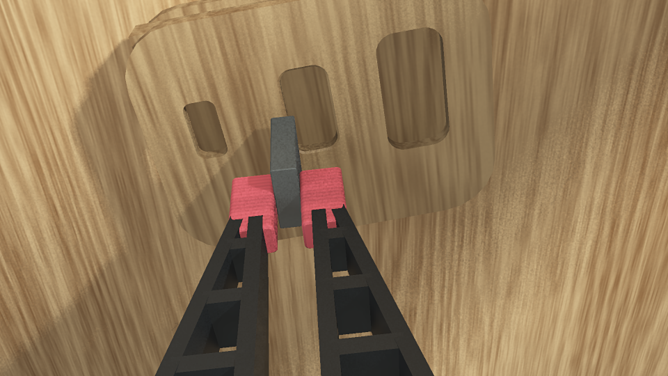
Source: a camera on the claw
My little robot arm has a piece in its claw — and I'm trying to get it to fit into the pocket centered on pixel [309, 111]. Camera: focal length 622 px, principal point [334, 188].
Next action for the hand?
Swing the piece's tail end 5° closer to the camera, pivoting on its leading end. Roll it 5° counterclockwise, as seen from its tail end. Move the piece 6.0 mm right and 7.6 mm closer to the camera. Then guide it straight in.
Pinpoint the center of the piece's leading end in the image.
[286, 145]
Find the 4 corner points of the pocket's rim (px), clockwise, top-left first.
[276, 73], [324, 64], [339, 146], [295, 154]
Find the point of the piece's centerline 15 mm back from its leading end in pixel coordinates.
[287, 181]
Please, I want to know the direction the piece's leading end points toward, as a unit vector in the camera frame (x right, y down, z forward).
[-0.07, -0.61, 0.79]
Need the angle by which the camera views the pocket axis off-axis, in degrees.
26
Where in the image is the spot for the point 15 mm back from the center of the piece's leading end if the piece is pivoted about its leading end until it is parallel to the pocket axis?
[287, 176]
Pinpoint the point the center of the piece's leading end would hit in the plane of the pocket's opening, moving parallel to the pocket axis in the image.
[286, 139]
